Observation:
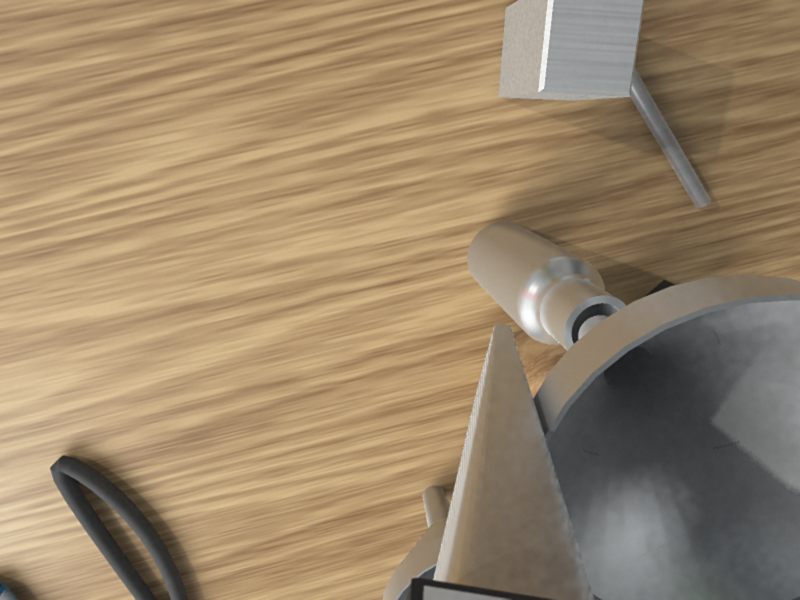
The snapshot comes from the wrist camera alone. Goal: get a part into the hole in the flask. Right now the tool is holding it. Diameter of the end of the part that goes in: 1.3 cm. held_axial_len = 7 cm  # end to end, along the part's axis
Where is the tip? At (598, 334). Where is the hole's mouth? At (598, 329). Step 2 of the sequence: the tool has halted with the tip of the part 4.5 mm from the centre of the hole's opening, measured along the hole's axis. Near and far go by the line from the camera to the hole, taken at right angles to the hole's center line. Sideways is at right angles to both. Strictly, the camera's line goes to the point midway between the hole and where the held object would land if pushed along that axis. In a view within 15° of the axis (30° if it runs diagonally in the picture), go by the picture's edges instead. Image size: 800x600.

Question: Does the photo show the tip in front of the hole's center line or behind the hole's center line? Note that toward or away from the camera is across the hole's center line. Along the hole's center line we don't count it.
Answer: in front
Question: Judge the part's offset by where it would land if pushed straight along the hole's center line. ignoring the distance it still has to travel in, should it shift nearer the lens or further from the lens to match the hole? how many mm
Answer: further from the lens, 2 mm
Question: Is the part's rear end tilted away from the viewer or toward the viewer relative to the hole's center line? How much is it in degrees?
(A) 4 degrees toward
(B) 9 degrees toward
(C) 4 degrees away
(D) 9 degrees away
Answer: B
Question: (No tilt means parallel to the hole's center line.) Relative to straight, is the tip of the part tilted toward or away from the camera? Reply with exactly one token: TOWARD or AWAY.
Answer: AWAY
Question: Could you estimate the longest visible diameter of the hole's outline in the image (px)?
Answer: 57 px
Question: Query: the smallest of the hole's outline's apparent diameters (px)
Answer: 48 px
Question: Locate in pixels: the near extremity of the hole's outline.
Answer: (578, 314)
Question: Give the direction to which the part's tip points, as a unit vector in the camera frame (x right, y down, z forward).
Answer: [0.04, -0.28, 0.96]
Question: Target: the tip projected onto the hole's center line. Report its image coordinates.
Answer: (606, 336)
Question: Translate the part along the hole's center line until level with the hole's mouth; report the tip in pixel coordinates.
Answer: (590, 328)
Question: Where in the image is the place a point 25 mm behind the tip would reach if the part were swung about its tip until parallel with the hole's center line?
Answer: (653, 377)
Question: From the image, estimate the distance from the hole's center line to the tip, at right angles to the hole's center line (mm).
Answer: 2 mm
